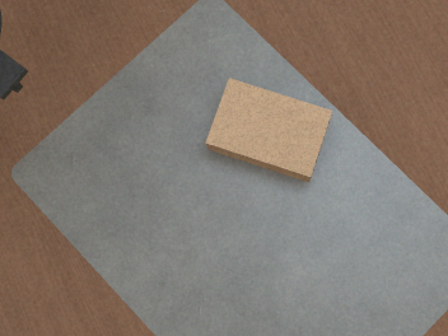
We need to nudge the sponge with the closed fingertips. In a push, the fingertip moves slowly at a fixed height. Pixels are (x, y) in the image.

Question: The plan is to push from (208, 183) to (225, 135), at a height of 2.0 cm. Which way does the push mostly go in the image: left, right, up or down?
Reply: up

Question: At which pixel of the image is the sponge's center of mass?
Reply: (269, 130)

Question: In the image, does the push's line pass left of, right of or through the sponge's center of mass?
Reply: Left of it

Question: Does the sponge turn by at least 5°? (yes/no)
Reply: yes
